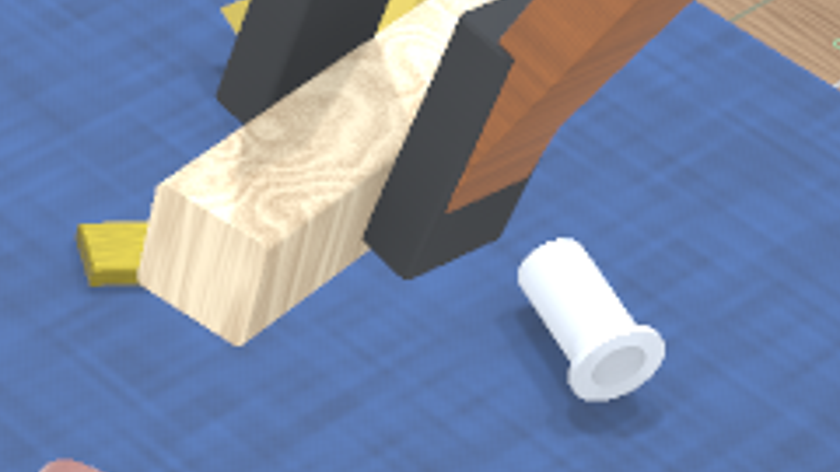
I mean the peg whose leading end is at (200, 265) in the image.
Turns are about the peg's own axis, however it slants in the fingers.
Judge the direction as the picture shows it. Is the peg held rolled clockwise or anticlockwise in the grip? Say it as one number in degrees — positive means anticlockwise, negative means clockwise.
6.1
